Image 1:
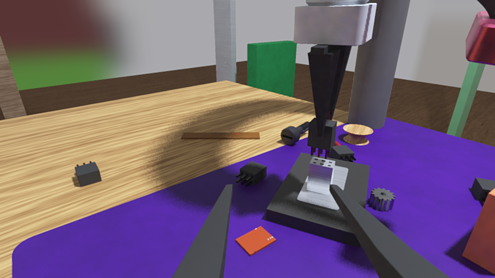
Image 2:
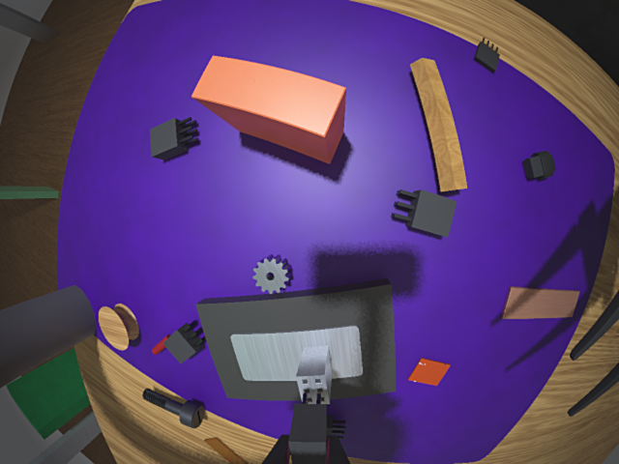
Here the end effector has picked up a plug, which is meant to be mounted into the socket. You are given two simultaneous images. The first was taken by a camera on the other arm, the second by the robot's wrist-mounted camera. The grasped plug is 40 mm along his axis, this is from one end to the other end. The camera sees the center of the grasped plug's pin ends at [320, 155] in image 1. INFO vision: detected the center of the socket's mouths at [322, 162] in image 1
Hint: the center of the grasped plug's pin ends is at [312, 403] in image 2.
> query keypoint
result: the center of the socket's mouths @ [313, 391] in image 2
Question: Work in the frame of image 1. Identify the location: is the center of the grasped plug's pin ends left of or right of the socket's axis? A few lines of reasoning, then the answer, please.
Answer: Leading end at [320, 155], socket at [322, 162]
Gap along the axis ≈ 8.1 mm
Pushed straight in, it lands at [319, 161]
Its miss has a component of 3.4 px left
Scale that way ≈ 0.92 px/mm
Offset = 3.4 / 0.92 = 3.7 mm
Answer: left
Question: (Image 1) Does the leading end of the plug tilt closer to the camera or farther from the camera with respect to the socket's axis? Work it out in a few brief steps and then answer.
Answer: If it were straight, the plug would be seen about 64° from end-on
It's seen about 61° from end-on
Its back end leans 64 - 61 = 3° closer to the camera, so its leading end points farther from the camera
Answer: farther
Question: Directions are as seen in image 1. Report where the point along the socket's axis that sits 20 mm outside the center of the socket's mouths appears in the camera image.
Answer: [324, 146]
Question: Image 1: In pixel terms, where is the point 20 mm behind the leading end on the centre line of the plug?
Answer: [321, 139]
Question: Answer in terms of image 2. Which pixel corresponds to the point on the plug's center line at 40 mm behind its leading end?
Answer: [308, 455]
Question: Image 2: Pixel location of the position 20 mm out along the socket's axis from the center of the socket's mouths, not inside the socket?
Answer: [309, 413]
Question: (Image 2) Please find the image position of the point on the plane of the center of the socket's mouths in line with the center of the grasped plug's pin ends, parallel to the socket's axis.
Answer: [313, 395]
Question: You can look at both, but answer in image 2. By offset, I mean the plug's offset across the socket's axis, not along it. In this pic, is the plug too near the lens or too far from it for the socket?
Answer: Too far
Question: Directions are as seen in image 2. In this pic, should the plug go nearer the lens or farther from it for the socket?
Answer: Nearer
